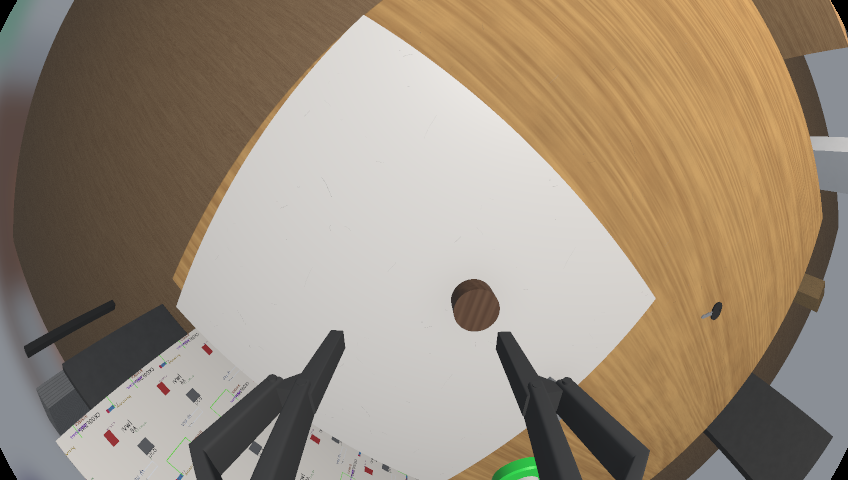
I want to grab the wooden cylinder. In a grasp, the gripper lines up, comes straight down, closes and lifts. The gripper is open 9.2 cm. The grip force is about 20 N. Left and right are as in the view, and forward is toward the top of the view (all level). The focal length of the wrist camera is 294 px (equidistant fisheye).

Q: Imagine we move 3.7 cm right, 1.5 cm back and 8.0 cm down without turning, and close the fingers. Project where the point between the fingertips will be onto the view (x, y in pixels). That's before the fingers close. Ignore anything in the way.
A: (464, 309)

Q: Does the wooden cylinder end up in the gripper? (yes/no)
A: yes
